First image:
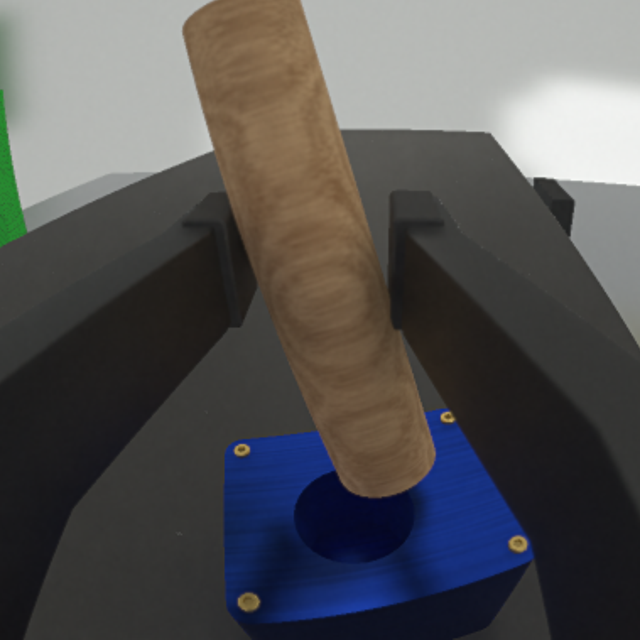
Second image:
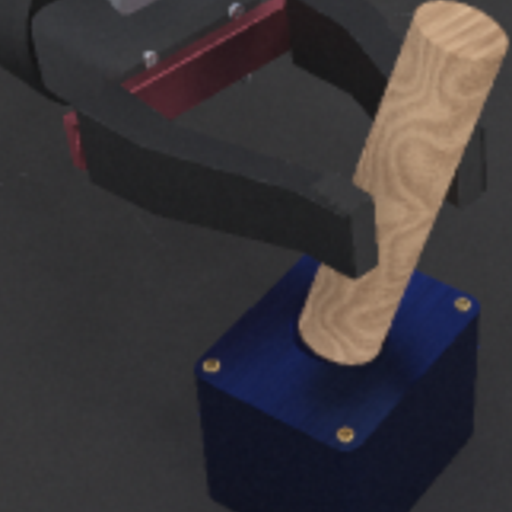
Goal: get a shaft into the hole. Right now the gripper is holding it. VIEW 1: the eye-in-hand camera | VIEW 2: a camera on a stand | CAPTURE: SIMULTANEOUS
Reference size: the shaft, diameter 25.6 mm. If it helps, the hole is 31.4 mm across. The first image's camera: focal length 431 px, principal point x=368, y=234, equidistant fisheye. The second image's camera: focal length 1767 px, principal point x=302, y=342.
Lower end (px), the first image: x=386, y=461
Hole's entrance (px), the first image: x=354, y=512
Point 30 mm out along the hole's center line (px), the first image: x=348, y=439
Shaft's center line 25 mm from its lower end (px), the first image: x=358, y=385
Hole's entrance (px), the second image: x=340, y=326
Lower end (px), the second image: x=340, y=333
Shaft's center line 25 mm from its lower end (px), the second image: x=364, y=272
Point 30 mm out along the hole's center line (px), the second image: x=338, y=256
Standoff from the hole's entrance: 10.3 mm
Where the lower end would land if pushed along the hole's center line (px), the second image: x=340, y=357
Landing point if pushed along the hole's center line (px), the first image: x=386, y=483
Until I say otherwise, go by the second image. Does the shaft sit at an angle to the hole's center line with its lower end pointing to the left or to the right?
Left
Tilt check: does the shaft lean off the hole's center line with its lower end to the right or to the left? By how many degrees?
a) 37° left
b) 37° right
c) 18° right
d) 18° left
d
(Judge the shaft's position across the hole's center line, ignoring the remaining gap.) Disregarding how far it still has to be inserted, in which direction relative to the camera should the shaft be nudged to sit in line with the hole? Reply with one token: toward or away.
away
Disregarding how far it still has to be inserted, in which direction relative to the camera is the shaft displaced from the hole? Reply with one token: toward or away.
toward
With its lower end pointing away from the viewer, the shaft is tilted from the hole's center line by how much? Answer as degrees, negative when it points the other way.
-3
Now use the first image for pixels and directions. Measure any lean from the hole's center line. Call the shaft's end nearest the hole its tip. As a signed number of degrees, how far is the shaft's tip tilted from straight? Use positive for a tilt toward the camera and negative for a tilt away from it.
+10°
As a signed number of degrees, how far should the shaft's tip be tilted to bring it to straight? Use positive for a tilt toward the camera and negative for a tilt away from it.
-10°
